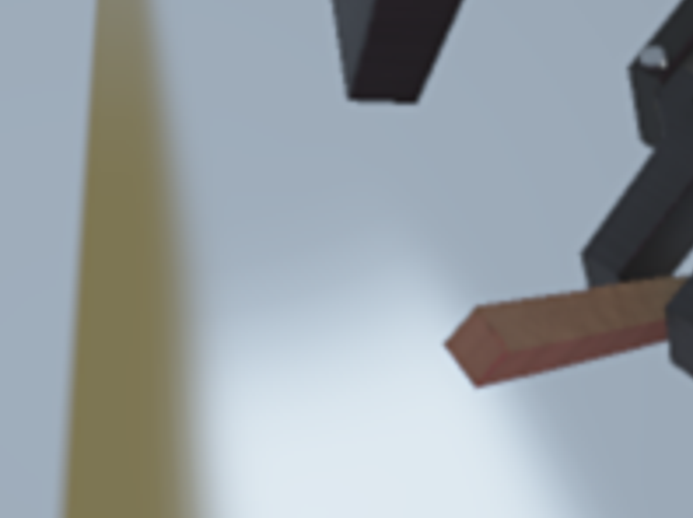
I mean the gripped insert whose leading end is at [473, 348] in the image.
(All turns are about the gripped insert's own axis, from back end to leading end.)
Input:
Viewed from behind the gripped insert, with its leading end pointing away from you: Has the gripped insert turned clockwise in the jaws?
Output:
no
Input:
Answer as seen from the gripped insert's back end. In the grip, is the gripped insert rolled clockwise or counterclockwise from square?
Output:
counterclockwise
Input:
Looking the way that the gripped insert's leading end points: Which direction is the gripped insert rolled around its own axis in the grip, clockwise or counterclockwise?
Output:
counterclockwise
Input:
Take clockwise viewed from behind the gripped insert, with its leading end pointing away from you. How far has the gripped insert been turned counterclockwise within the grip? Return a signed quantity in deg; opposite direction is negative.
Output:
+18.6
